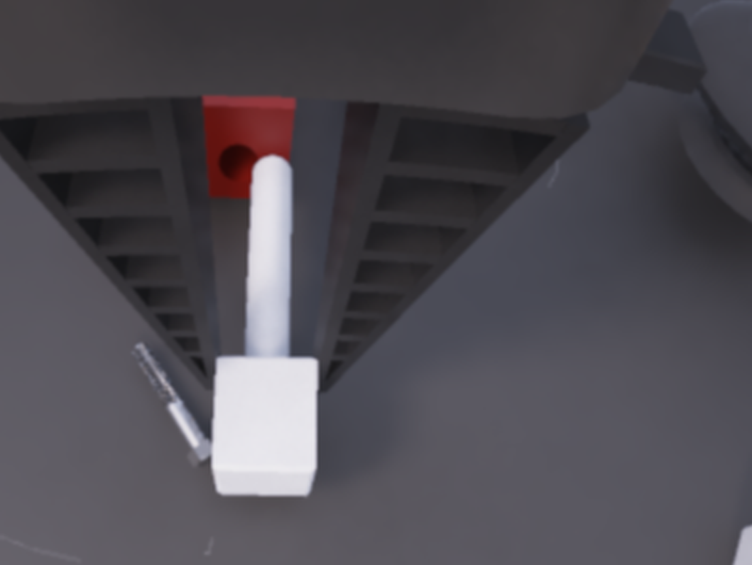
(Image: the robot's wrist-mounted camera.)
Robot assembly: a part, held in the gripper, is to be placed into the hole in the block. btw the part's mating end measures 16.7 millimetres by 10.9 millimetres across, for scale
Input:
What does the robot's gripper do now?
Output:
Move the part 10 mm left and 2 mm to the near side. Then slide it straight in.
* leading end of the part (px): [272, 174]
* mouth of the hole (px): [238, 163]
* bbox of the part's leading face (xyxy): [253, 157, 291, 191]
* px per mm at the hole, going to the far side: 2.1
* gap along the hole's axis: 2 mm
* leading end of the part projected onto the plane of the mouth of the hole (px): [272, 169]
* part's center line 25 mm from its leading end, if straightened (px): [269, 244]
